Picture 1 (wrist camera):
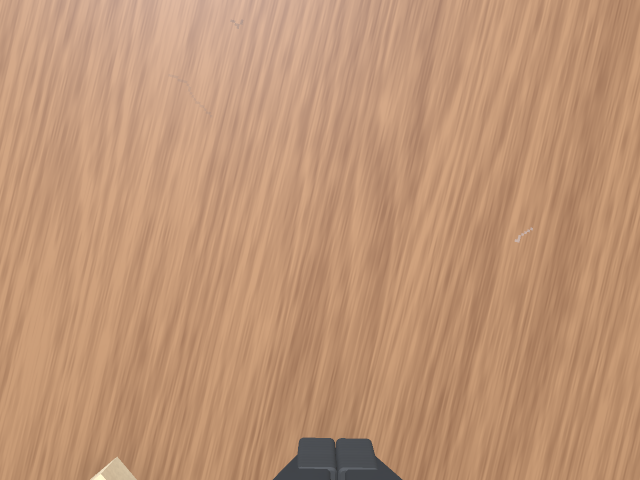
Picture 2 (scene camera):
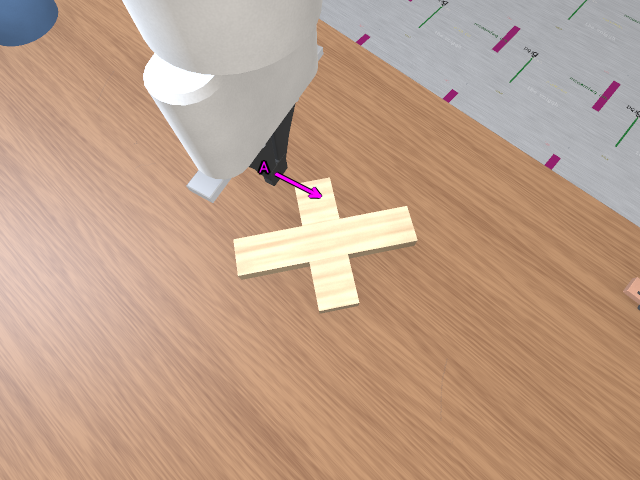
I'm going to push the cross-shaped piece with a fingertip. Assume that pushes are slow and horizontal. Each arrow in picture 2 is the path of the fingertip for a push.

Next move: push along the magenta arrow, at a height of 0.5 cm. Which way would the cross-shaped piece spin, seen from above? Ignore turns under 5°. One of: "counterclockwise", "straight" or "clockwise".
clockwise
